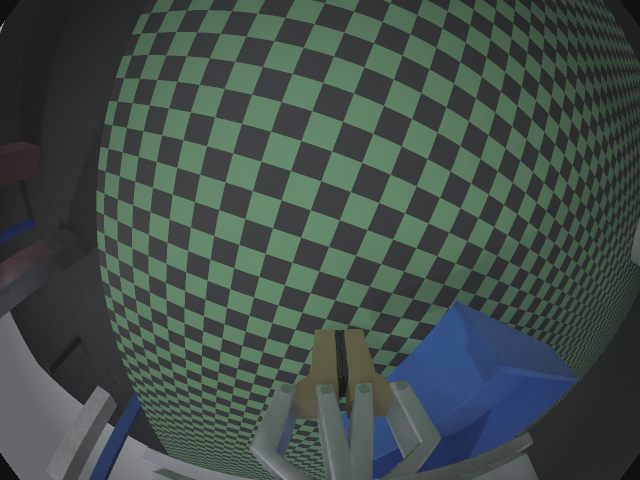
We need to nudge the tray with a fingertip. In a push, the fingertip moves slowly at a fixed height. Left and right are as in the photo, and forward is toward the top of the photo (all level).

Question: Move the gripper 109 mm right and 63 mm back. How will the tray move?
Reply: It slides, and turns clockwise by about 20° (seen from above).
